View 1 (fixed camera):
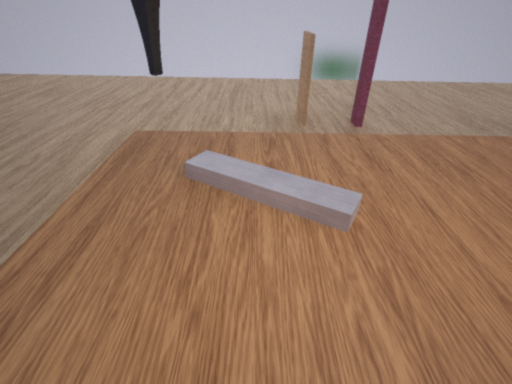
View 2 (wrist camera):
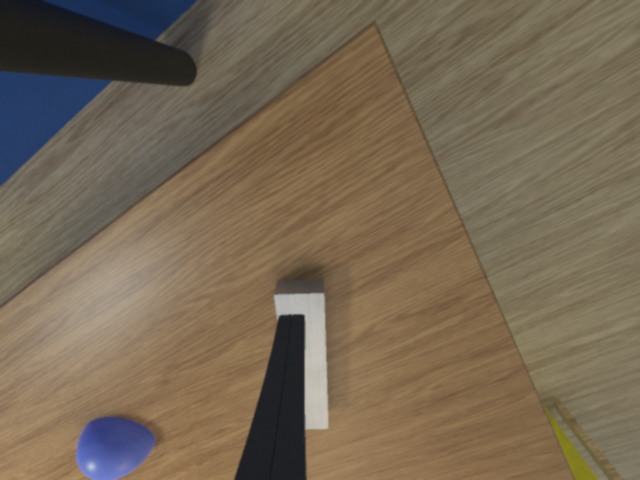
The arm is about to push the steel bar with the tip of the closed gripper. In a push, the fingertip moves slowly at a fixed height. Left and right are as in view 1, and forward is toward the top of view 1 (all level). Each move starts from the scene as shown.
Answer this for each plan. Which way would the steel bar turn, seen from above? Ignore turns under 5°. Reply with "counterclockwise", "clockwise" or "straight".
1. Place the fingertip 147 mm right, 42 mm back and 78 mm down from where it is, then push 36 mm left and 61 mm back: clockwise
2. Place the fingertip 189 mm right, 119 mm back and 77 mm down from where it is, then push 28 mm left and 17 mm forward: straight
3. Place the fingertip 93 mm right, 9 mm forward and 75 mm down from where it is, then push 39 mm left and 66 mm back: counterclockwise
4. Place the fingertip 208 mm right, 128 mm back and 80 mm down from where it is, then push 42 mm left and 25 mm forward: straight
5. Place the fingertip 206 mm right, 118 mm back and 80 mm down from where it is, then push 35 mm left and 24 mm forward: straight
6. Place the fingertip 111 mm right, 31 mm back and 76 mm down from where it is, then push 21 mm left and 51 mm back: counterclockwise
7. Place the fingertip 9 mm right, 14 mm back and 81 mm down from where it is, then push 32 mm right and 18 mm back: straight
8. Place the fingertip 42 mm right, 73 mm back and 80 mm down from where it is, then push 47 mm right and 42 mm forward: clockwise
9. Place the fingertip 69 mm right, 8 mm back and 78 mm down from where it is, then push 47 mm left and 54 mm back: counterclockwise
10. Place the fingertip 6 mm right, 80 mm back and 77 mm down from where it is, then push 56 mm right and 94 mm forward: clockwise
